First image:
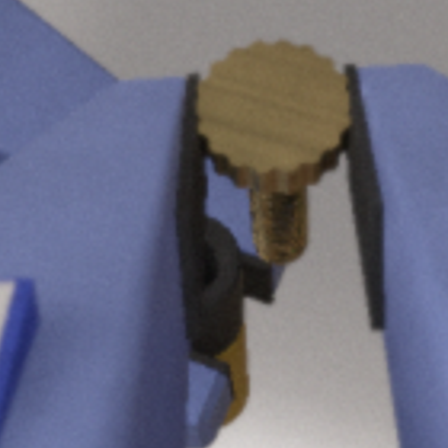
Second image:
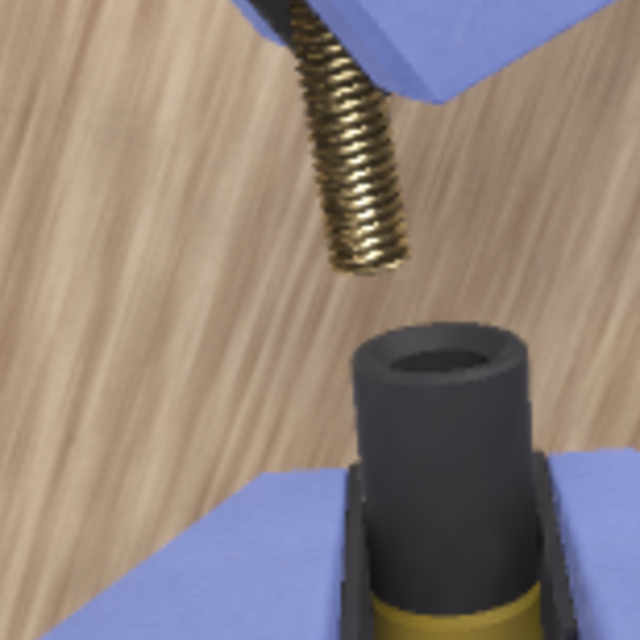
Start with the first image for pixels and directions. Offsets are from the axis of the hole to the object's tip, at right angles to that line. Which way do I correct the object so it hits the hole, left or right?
left
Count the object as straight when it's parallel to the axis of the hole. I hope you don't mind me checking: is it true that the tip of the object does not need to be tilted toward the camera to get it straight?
Yes
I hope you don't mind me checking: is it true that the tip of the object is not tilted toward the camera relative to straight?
No
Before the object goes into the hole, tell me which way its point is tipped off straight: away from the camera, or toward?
Toward
